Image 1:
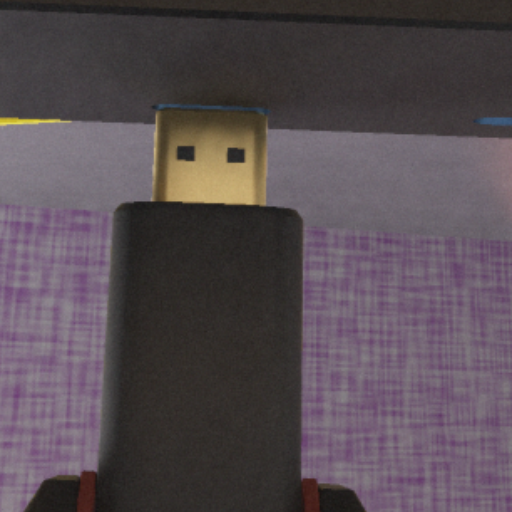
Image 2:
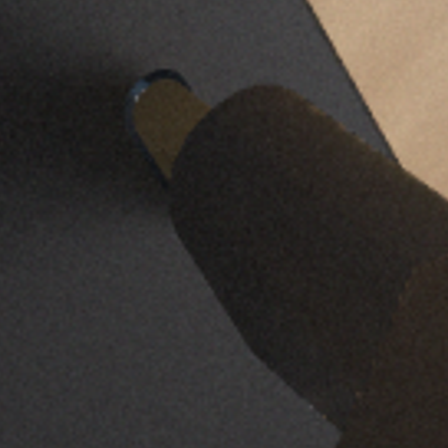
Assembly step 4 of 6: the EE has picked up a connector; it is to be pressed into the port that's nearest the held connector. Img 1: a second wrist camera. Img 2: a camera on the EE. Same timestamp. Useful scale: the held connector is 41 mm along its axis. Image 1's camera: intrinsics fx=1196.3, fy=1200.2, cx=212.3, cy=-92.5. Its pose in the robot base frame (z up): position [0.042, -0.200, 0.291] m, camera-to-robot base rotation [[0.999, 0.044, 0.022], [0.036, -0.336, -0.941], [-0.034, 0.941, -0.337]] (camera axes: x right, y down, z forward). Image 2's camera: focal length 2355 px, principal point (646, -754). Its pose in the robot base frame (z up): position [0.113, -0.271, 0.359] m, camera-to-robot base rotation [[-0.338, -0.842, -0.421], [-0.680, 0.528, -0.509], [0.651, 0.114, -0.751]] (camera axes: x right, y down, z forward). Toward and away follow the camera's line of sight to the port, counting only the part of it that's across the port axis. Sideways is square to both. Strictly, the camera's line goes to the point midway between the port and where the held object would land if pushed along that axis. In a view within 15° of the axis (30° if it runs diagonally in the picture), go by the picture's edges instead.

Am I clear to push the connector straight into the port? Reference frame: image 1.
Yes. It's lined up and straight, so slide it straight in.
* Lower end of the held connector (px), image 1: (212, 111)
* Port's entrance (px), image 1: (211, 109)
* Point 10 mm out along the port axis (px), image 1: (206, 249)
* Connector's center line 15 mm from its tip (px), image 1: (204, 325)
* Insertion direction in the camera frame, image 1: [0.03, -0.94, 0.34]
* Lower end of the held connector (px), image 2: (185, 152)
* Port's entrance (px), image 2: (185, 151)
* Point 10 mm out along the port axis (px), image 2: (311, 252)
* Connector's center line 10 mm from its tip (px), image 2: (312, 254)
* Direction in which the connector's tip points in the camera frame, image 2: [-0.65, -0.11, 0.75]
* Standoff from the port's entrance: 0 mm
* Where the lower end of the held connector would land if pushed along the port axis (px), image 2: (183, 151)
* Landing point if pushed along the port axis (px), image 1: (212, 109)
